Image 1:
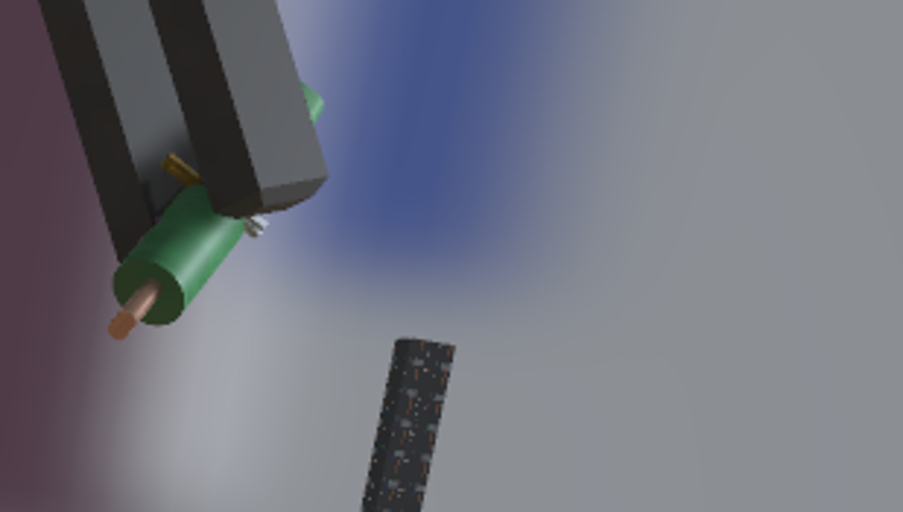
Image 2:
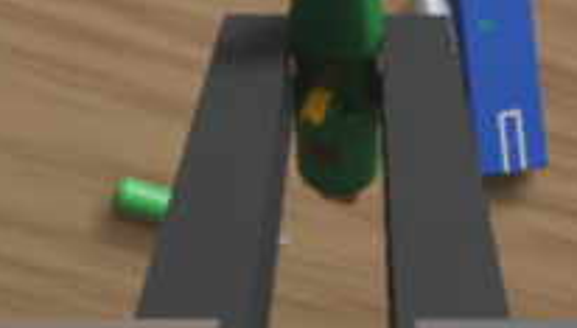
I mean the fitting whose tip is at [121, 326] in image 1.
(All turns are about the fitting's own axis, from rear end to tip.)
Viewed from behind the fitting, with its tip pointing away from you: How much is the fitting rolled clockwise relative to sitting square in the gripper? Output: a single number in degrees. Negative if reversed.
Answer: 18

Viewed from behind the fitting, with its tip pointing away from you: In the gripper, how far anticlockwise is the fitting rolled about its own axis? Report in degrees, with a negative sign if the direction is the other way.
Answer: -18

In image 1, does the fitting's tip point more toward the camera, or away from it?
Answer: Toward

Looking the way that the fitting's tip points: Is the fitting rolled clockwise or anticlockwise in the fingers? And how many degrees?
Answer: Clockwise, 18 degrees

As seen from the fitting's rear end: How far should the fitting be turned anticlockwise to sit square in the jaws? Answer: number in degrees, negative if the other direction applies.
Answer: 18
